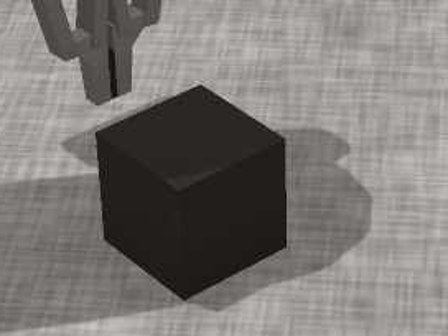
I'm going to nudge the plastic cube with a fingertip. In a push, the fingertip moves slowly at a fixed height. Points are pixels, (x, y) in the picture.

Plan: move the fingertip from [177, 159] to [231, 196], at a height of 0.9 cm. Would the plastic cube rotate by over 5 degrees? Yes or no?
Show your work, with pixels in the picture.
In the picture, it goes mostly right.
The center of mass is at [192, 190]. Projected to the push's height, it's at [194, 227].
The push's line passes above the center of mass.
Pushing right, above the center of mass, turns it clockwise.
Answer: Yes
